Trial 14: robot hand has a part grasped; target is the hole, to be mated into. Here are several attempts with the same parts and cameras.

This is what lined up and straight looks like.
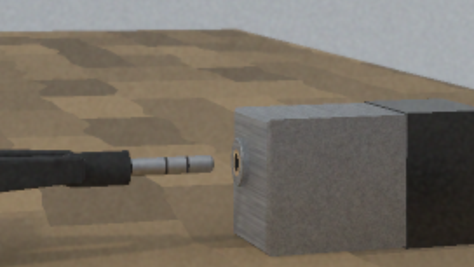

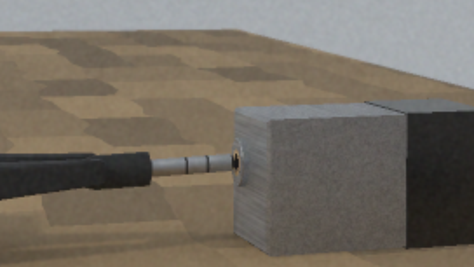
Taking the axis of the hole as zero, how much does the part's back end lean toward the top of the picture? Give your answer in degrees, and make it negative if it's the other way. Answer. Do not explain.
-1.6
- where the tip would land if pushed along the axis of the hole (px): [235, 162]
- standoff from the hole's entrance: 0.08 cm
